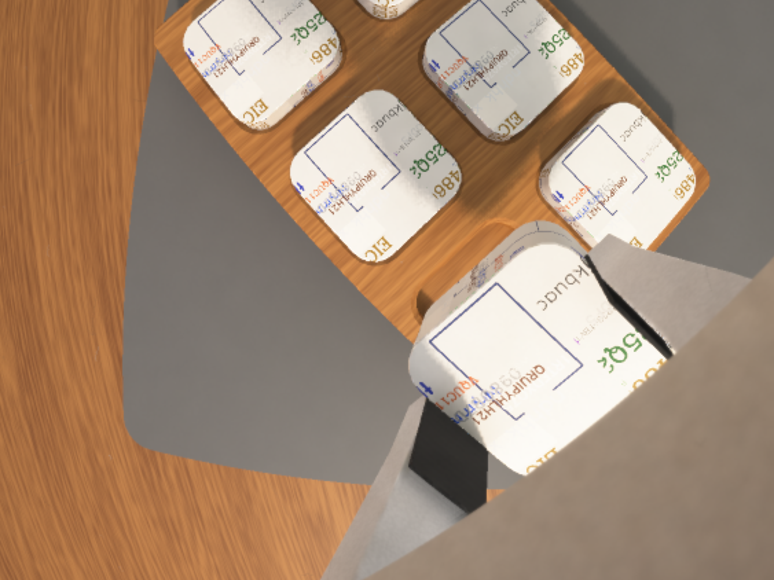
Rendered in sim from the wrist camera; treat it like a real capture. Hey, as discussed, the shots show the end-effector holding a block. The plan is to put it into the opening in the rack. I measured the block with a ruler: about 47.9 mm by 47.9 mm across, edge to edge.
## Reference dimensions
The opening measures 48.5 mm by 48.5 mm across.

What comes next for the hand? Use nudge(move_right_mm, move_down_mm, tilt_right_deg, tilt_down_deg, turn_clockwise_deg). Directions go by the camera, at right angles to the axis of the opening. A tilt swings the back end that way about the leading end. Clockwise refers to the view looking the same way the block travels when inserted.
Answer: nudge(1.6, 1.5, 11, -11, 0)

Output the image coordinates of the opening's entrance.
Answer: (499,303)

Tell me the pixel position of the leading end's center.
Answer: (537,330)

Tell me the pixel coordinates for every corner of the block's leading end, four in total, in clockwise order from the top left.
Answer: (407,325), (541,204), (662,328), (532,438)

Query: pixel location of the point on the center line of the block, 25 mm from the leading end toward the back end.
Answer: (543,370)

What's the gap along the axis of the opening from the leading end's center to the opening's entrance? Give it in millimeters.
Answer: Unclear from nearly end-on: probably 50 to 73 mm. A look from the side would help.

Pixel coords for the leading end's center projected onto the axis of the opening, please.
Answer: (542,335)

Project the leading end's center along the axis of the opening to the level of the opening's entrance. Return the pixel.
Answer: (494,299)
